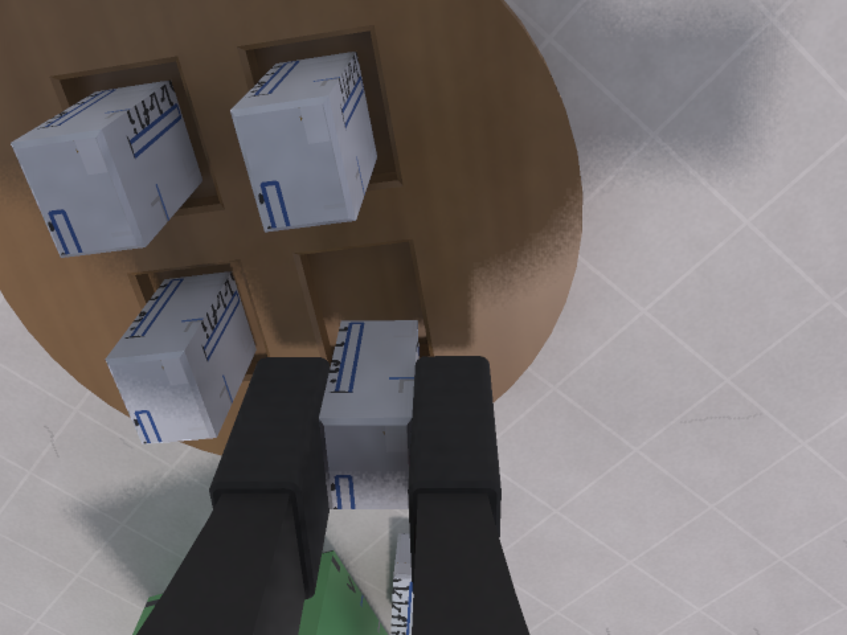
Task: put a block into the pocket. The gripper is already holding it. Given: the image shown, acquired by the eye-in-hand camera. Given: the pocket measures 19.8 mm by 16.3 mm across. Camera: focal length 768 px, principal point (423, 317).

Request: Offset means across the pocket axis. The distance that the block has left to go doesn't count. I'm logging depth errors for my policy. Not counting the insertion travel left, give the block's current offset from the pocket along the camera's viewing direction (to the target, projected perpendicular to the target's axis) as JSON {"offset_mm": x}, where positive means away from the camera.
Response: {"offset_mm": 4.4}

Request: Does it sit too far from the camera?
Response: Yes.

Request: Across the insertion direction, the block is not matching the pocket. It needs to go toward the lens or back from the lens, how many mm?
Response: Toward the lens, 4.4 mm.

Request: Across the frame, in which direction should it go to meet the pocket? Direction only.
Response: left

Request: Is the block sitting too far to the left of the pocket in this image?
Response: No

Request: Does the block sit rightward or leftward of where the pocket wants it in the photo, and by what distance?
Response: Rightward, 3.9 mm

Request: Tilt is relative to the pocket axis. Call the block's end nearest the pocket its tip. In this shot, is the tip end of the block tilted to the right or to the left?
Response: It's tilted to the left.

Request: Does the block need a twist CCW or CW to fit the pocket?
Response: It needs an 8° twist CCW.

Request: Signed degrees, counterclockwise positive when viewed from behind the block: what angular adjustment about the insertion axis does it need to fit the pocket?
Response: +8

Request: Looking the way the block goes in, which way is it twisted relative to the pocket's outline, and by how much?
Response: Clockwise, 8°
